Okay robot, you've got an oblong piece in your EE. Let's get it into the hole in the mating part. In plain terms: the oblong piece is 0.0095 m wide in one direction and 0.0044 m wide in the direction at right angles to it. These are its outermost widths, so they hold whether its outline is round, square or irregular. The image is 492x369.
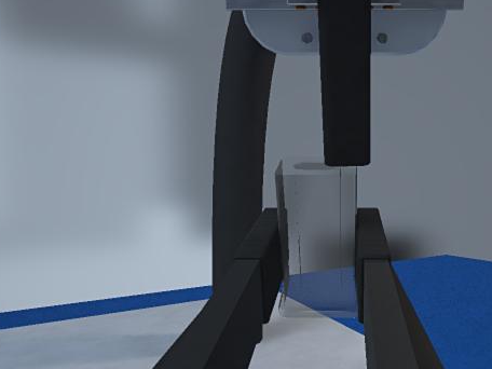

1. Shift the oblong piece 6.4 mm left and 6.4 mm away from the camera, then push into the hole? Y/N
No. Swing the oblong piece's tail end 2° toward the camera, pivoting on its tip. Then make that move, and push it straight in.
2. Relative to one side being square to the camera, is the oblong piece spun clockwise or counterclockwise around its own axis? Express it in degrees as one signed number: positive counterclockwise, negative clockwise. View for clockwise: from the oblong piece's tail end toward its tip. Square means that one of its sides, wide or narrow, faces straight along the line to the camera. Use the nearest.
0
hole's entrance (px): [317, 165]
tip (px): [347, 163]
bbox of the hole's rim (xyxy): [294, 161, 340, 169]
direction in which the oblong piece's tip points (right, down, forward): [0.02, 0.93, 0.37]
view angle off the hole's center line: 71°
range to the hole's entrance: 9.0 cm
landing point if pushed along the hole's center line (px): [347, 174]
